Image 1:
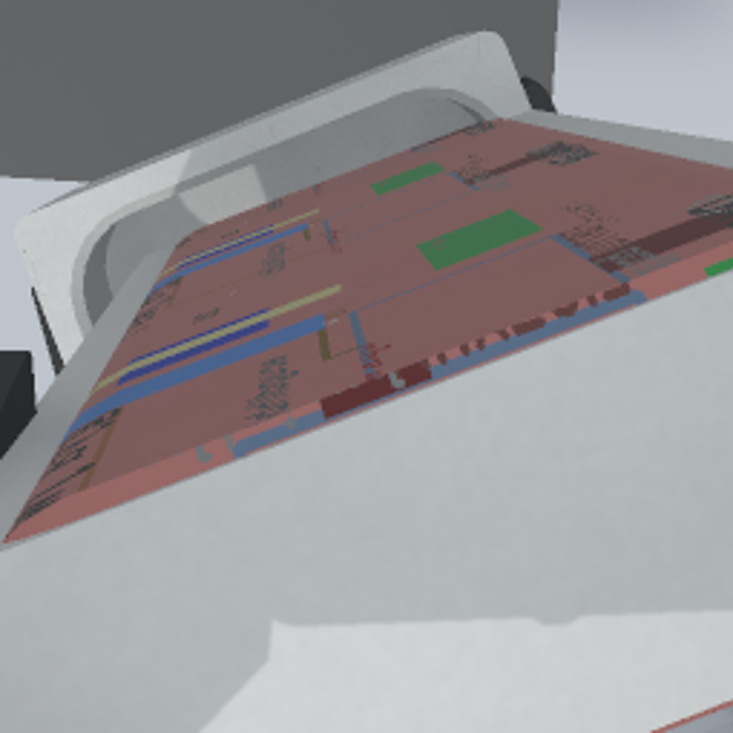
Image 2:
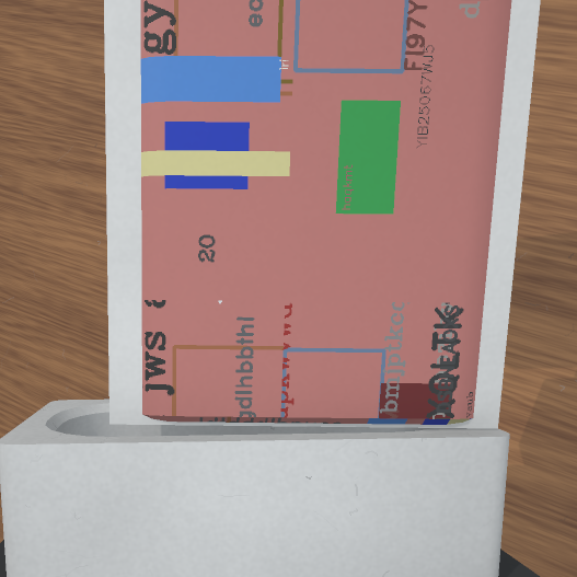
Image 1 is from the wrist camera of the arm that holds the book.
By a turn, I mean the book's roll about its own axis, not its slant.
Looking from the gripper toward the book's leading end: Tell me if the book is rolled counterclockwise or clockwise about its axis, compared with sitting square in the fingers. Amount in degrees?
Counterclockwise, 20.0°
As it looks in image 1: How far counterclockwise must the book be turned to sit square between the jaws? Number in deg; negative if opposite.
-20.0
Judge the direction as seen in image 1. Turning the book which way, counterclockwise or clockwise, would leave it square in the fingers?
Clockwise
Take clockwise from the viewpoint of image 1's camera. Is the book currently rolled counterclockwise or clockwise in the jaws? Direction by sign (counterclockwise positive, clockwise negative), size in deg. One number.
20.0
